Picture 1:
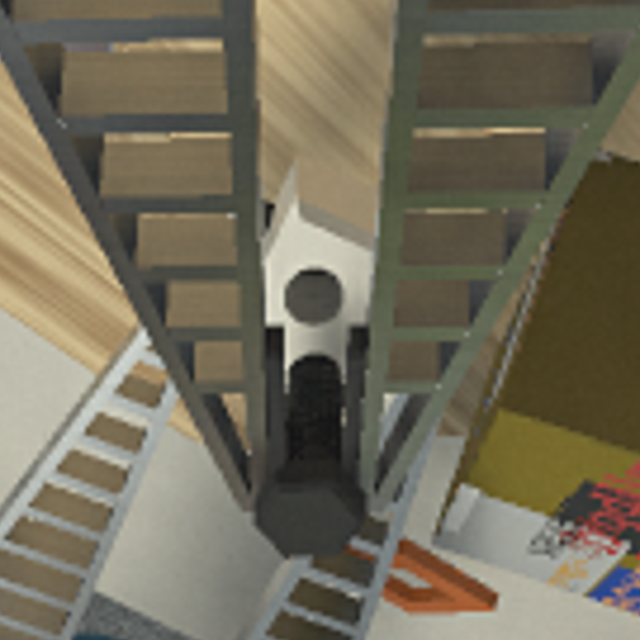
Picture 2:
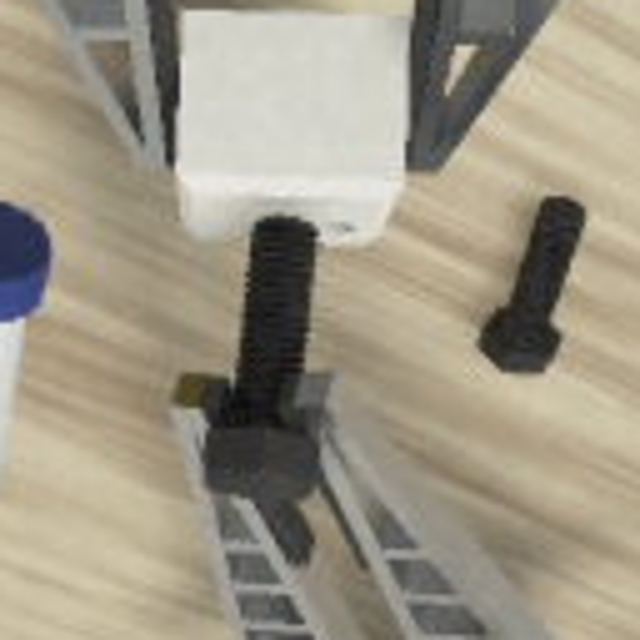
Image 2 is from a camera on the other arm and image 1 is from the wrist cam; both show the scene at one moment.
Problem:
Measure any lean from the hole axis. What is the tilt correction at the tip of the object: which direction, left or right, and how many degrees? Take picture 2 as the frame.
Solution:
Left, 3°
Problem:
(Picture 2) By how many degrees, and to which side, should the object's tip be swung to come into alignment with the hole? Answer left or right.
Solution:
3 degrees, left
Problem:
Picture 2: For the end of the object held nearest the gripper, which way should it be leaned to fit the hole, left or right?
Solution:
right
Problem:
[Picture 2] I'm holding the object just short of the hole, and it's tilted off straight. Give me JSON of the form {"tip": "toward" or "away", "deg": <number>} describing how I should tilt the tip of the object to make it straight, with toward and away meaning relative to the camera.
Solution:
{"tip": "toward", "deg": 10}
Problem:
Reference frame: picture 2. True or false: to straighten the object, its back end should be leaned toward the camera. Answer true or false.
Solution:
false
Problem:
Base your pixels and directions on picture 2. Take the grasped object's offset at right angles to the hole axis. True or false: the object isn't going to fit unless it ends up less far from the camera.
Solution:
False
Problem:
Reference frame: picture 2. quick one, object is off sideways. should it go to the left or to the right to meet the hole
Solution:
to the right
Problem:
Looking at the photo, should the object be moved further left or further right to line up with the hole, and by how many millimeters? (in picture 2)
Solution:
Further right, 4 mm
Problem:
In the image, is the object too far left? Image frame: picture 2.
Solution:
Yes
